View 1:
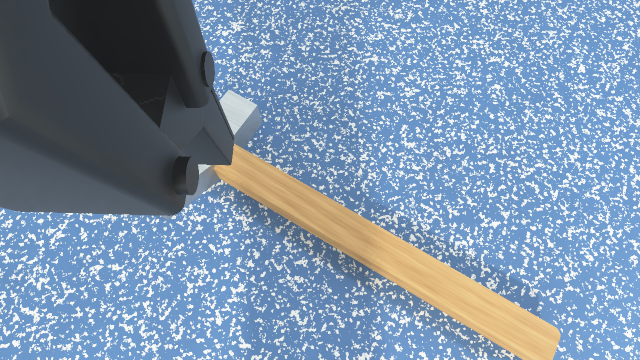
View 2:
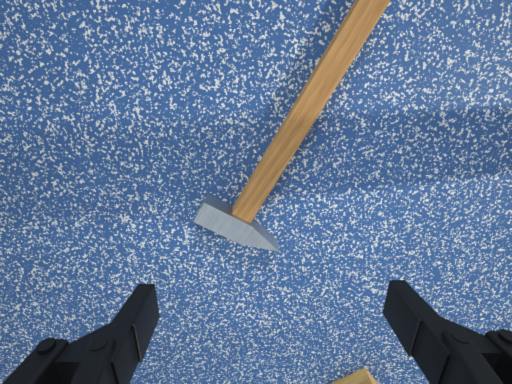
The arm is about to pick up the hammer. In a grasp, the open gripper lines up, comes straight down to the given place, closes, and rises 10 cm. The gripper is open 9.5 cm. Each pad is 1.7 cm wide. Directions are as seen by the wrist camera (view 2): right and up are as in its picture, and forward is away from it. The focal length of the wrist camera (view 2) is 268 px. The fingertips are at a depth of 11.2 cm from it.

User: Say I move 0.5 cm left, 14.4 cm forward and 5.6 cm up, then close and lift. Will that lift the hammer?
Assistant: Yes

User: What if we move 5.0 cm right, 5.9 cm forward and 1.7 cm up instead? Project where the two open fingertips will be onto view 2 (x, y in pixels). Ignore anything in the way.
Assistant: (271, 235) and (419, 233)

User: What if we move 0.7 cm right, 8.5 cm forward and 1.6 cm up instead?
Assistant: (210, 231) and (339, 230)

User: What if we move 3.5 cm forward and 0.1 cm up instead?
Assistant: (181, 272) and (354, 270)

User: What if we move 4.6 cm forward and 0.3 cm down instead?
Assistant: (186, 273) and (348, 271)

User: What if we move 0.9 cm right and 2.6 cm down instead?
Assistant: (179, 364) and (407, 359)

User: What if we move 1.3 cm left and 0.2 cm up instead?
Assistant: (125, 294) and (354, 291)

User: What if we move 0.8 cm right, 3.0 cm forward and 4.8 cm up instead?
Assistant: (193, 186) and (373, 185)

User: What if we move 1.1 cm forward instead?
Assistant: (166, 290) and (373, 287)
